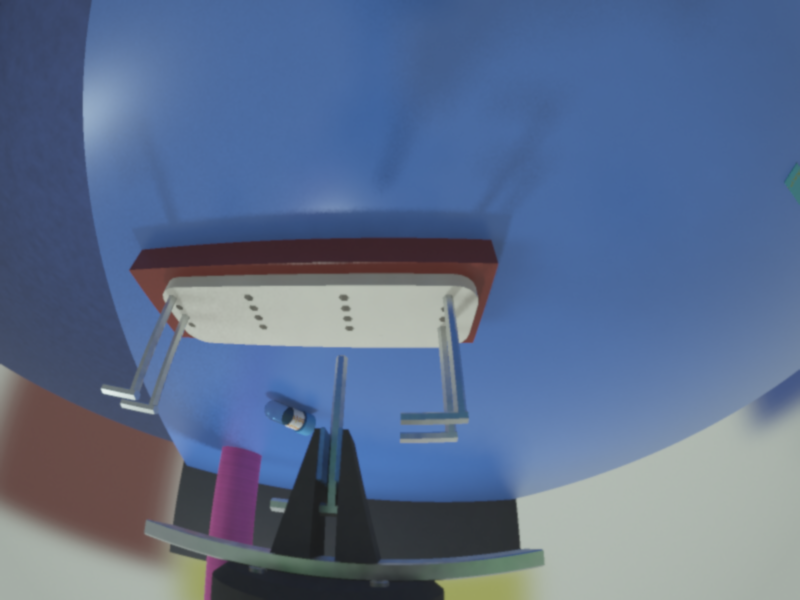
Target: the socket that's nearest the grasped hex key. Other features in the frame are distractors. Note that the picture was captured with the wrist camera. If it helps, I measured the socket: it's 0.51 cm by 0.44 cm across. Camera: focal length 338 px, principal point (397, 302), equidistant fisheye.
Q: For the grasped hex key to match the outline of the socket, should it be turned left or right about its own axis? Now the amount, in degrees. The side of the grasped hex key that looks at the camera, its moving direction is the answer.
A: Hard to tell from this view: probably between 6 degrees left and 30 degrees right. A closer look or another angle would help.

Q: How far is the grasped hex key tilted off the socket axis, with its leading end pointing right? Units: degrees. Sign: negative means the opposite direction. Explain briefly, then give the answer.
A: Leading end at (342, 357)
50 mm back along its center line: (333, 482)
If it were straight, that would be at (331, 482)
The difference has a component of 1.6 px right
At about 2.95 px/mm, that's 1.6 / 2.95 = 0.5 mm
Its tail end leans asin(0.5 / 50) = 1° that way, so its leading end points left
Answer: -1

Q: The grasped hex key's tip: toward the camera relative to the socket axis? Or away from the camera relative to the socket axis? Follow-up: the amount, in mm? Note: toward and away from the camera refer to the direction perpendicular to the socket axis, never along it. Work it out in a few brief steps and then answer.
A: Leading end at (342, 357), socket at (345, 308)
Gap along the axis ≈ 26.5 mm
Pushed straight in, it lands at (347, 305)
Its miss has a component of 2.9 px toward the camera
Scale that way ≈ 1.37 px/mm
Offset = 2.9 / 1.37 = 2.1 mm
Answer: toward, 2.1 mm

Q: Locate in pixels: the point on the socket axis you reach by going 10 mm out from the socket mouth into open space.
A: (343, 326)
